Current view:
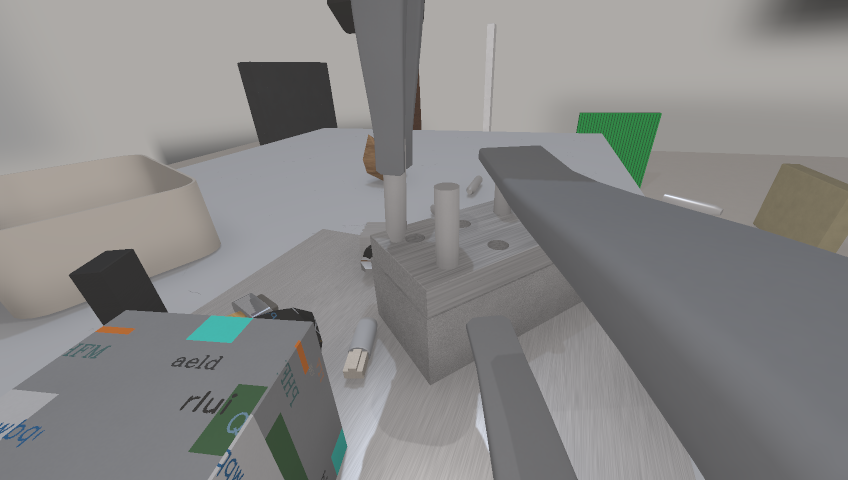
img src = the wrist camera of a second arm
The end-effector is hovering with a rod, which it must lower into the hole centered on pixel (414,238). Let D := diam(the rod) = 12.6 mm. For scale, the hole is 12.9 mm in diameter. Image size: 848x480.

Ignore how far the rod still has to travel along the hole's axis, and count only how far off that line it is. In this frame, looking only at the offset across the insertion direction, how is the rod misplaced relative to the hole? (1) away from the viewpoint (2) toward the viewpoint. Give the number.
2
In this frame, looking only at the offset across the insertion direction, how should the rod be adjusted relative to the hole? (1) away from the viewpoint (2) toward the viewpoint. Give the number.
1
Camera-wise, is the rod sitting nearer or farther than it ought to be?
nearer
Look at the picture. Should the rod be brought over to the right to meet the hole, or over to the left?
right
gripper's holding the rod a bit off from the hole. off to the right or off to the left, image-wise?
to the left
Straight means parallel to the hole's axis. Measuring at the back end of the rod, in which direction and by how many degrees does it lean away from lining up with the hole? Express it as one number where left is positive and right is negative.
-3°
